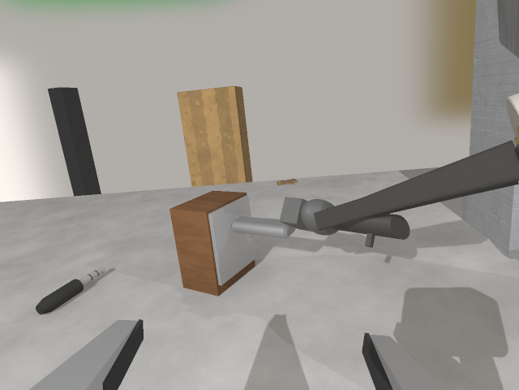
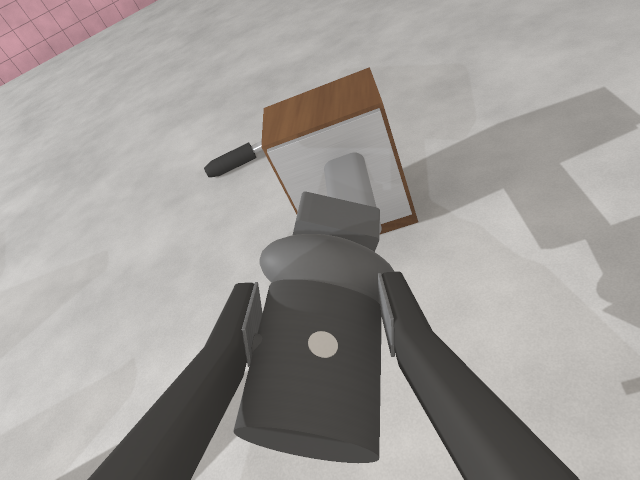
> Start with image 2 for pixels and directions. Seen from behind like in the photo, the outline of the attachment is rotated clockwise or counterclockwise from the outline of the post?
clockwise
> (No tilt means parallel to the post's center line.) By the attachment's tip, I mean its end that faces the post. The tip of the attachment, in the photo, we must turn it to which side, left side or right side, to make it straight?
left
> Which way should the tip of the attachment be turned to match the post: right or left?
Left
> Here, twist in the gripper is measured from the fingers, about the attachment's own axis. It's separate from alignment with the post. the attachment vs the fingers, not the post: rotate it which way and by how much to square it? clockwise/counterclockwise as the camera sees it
counterclockwise, 16°
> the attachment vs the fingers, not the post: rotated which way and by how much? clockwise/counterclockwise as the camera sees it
clockwise, 16°
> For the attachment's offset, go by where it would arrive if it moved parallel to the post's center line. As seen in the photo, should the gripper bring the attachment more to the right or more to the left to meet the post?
It should bring it more to the right.
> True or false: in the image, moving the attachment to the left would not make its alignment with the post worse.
False
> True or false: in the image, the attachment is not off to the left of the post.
False
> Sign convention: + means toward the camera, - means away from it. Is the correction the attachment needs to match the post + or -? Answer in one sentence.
The correction is -.
